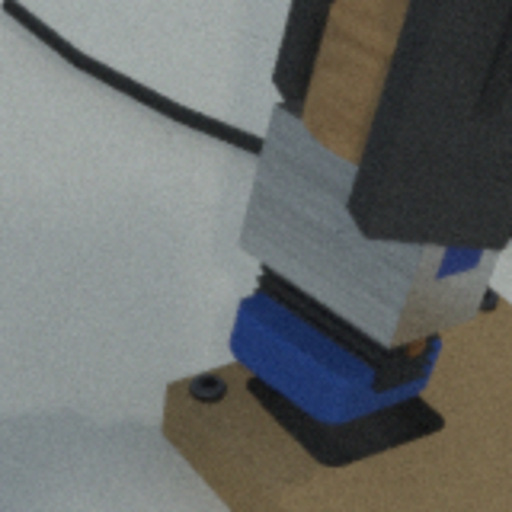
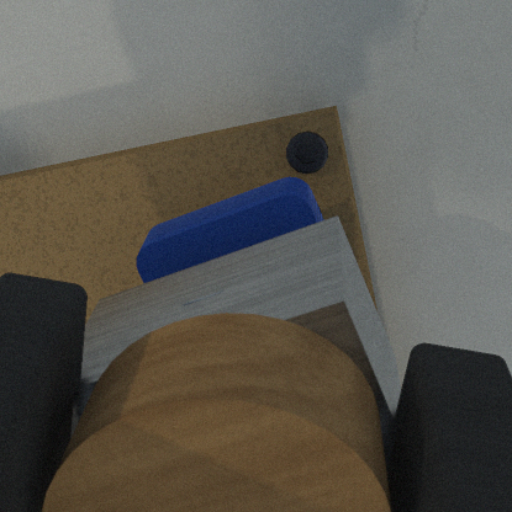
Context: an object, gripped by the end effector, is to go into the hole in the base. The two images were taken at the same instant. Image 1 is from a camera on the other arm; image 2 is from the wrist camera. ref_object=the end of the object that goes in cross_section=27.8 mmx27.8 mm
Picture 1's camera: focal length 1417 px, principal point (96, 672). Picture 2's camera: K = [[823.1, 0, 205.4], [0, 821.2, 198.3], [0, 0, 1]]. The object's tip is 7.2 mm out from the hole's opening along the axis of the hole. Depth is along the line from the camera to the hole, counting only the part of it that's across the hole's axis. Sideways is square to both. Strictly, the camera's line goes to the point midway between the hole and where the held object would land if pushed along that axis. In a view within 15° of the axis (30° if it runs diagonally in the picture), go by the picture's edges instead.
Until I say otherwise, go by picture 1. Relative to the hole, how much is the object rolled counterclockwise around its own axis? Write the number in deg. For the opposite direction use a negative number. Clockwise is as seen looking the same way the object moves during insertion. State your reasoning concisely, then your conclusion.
Across its tip, its midline runs from (275, 334) to (379, 409)
Matched to the hole, that would run from (283, 332) to (370, 411)
So it's rolled about 9° counterclockwise
Answer: 9

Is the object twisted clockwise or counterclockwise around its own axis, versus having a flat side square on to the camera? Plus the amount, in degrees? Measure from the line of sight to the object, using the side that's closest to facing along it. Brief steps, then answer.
Across its tip, its midline runs from (275, 334) to (379, 409)
Square to the camera, that would run from (255, 350) to (396, 392)
So it's rolled about 34° clockwise
Answer: 34° clockwise

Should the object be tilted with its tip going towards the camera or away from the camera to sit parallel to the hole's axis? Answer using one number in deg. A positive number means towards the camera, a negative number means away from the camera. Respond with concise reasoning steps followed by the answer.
Tip at (325, 371)
20 mm back along its center line: (358, 270)
If it were straight, that would be at (346, 274)
The difference has a component of 8.2 px away from the camera
At about 3.31 px/mm, that's 8.2 / 3.31 = 2.5 mm
Its back end leans asin(2.5 / 20) = 7° that way, so its tip points towards the camera
Answer: -7

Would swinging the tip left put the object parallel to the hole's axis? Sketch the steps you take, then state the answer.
Tip at (325, 371)
20 mm back along its center line: (358, 270)
If it were straight, that would be at (346, 274)
The difference has a component of 11.0 px right
At about 5.95 px/mm, that's 11.0 / 5.95 = 1.8 mm
Its back end leans asin(1.8 / 20) = 5° that way, so its tip points left
Answer: No

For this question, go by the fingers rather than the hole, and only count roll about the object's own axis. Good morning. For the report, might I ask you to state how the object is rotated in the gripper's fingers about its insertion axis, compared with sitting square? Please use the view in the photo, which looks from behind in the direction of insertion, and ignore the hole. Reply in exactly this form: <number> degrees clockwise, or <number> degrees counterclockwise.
31 degrees counterclockwise

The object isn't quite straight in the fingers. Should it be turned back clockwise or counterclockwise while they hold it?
It should be turned back clockwise, 31 degrees.

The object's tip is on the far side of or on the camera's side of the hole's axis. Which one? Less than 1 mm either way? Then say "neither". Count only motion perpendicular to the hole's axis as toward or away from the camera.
Camera's side

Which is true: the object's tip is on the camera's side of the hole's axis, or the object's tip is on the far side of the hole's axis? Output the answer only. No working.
Camera's side
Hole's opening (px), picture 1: (344, 403)
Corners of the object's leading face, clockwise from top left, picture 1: (224, 350), (323, 319), (426, 391), (328, 428)
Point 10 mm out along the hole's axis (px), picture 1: (354, 359)
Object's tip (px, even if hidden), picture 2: (254, 274)
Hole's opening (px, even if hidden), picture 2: (251, 287)
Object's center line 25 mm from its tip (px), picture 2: (241, 353)
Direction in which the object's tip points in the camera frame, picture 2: [0.12, -0.34, 0.93]
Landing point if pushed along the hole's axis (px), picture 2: (259, 262)
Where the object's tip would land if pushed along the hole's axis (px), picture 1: (319, 402)

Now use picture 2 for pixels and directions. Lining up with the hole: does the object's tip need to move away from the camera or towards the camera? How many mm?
4.7 mm away

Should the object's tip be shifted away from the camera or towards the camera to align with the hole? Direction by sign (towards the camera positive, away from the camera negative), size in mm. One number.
-4.7
